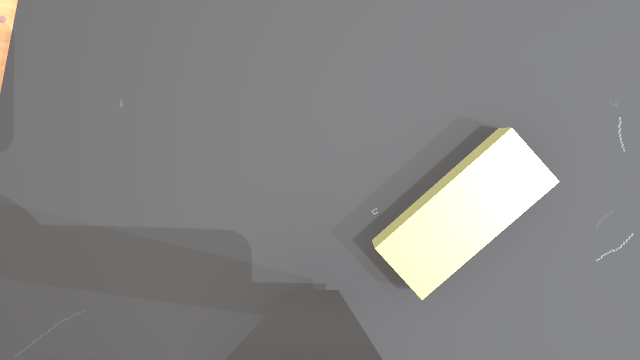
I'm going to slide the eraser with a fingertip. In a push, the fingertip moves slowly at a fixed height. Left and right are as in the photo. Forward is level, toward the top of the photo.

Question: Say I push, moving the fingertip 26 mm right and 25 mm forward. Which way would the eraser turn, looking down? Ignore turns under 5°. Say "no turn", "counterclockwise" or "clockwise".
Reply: clockwise

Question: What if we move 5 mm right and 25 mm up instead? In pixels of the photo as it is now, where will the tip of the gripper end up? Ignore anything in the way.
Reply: [328, 342]

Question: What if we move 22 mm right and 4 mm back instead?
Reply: [389, 321]

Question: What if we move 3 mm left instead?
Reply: [305, 307]
